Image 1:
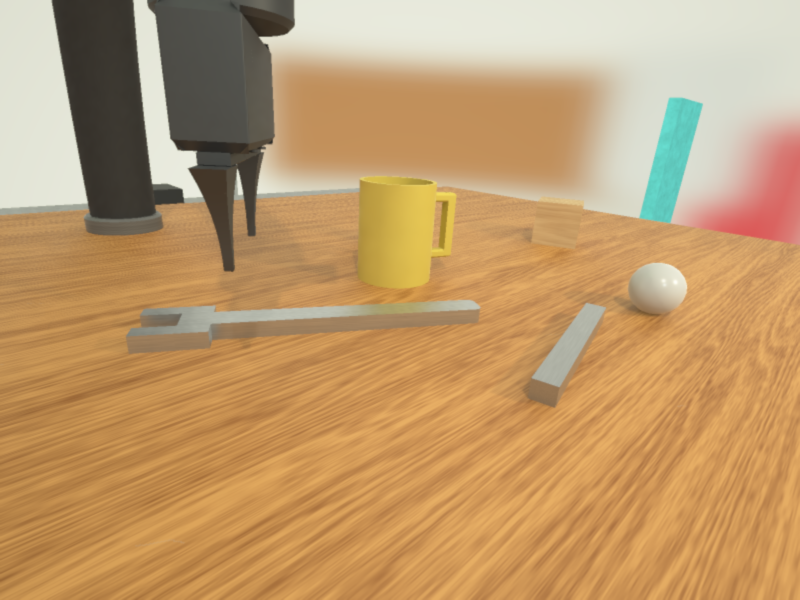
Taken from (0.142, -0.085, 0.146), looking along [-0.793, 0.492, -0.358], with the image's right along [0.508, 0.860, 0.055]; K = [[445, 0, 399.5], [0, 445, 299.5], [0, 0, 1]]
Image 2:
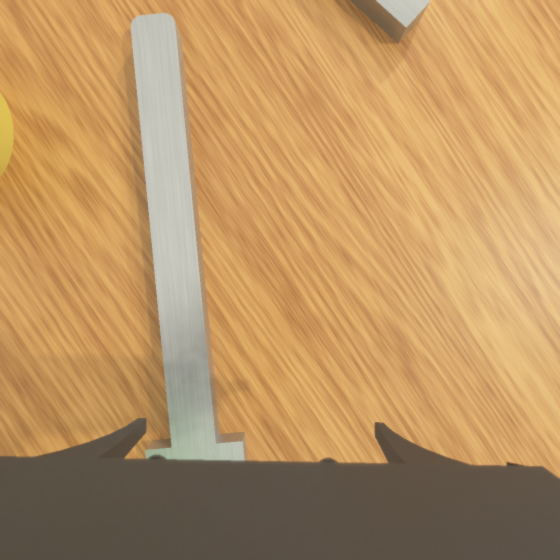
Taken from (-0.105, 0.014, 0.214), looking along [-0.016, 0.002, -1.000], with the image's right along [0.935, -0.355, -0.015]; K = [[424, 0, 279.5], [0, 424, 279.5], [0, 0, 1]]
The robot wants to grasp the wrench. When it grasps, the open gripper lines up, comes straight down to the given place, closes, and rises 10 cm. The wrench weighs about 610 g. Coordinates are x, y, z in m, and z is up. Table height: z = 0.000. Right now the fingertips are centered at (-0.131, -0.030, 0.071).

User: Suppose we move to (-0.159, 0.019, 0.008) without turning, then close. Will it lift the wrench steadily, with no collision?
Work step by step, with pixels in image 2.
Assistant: Open fingertips: (99, 307) and (257, 309)
Their height above the table: 0.008 m
Way in: clear.
The fingers overlap it by 0.005 m from their tips.
Width at the pads: 0.021 m
Once gripped, the pads press on it about 5° from head-on.
Weight: about 610 g
Center of mass: (183, 305), 0.001 m horizontally from the middle of where it's gripped
The pads can hold that.
Answer: Yes.

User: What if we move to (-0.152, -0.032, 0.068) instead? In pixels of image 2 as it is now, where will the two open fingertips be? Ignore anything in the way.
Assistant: (92, 447) and (314, 451)

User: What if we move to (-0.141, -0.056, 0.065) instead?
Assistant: (150, 498) and (369, 503)
